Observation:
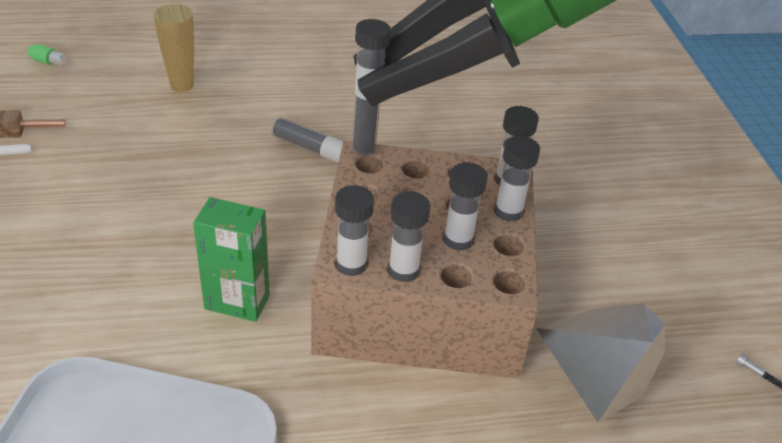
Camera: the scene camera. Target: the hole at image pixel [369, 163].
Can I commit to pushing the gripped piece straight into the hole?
No. Move the gripped piece 5.2 mm right and 16.2 mm towards the camera. Then slide it straight in.
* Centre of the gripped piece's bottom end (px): [363, 148]
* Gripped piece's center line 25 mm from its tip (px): [365, 121]
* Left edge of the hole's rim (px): [356, 162]
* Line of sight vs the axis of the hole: 50.4°
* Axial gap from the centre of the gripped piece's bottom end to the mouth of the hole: 0.4 mm
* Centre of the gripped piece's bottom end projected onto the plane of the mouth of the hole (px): [363, 148]
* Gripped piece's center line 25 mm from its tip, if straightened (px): [364, 121]
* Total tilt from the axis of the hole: 1.4°
